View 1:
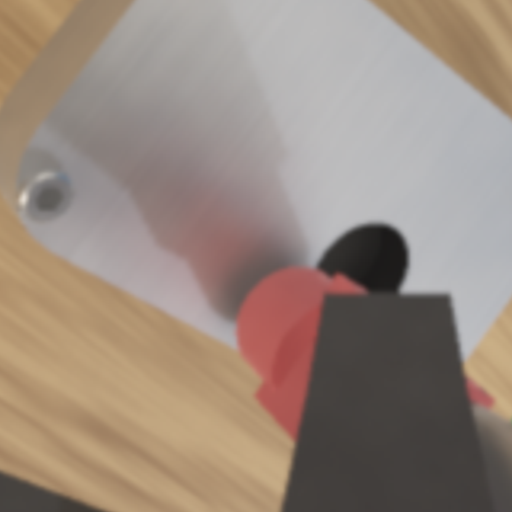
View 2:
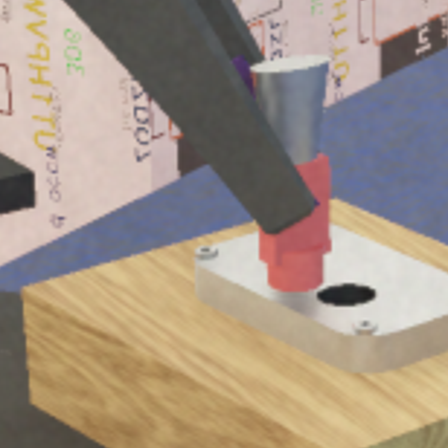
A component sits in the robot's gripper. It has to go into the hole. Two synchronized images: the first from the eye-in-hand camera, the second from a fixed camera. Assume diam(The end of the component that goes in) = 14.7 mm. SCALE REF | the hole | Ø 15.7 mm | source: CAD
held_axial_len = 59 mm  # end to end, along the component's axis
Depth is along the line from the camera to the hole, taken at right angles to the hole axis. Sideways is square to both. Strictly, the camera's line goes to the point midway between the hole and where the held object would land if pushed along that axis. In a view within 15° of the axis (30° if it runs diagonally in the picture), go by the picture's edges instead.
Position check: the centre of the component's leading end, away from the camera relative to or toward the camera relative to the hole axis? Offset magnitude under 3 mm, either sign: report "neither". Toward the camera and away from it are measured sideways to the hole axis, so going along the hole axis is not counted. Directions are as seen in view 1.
Toward
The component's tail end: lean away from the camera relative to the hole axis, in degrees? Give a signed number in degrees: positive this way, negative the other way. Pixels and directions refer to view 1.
-2
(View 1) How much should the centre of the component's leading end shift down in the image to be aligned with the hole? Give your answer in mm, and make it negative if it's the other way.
-10.7
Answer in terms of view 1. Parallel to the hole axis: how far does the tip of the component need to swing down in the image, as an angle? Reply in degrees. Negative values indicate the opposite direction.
-2
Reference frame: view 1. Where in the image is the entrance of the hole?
(360, 275)
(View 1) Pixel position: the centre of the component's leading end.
(285, 317)
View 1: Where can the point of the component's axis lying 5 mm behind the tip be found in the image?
(304, 335)
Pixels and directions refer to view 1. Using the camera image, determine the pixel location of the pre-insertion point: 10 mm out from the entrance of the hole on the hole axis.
(401, 312)
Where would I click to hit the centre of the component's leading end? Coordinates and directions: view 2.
(296, 283)
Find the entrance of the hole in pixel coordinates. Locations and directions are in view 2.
(346, 295)
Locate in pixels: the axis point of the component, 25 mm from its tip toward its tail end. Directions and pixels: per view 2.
(293, 191)
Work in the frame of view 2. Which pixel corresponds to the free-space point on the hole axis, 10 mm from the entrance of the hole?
(345, 259)
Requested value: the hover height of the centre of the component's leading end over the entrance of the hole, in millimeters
3.0
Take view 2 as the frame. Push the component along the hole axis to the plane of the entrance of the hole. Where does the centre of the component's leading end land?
(296, 293)
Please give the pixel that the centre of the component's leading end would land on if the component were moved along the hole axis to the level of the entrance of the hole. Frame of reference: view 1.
(274, 305)
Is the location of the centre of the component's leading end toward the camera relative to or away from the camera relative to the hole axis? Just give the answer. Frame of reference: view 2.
Away
